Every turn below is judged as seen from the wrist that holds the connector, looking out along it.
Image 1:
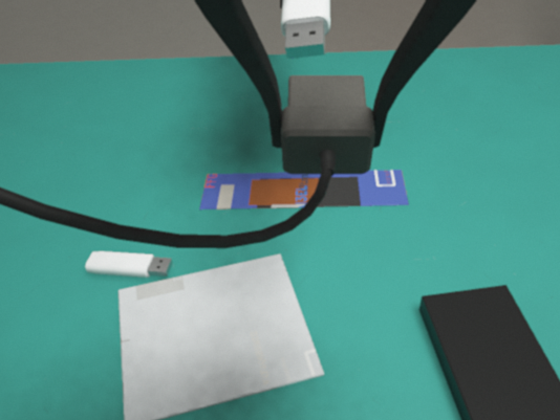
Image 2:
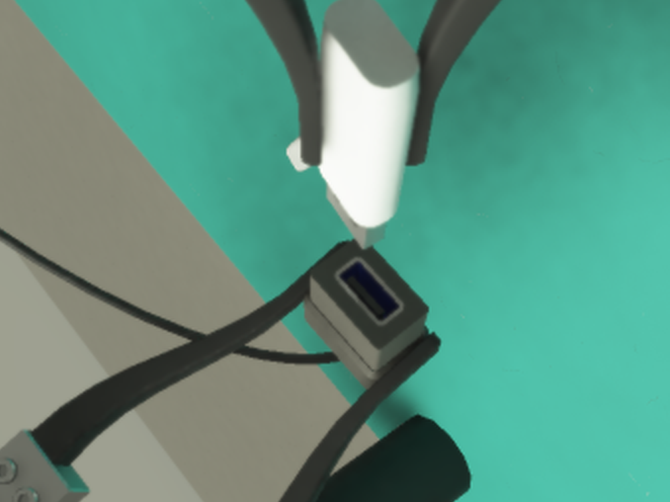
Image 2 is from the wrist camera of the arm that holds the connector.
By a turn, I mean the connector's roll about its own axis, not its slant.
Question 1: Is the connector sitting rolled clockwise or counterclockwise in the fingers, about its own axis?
counterclockwise
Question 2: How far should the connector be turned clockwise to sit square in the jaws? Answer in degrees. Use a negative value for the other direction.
32
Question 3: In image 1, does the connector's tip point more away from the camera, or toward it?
toward
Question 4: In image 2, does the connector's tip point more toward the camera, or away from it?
away
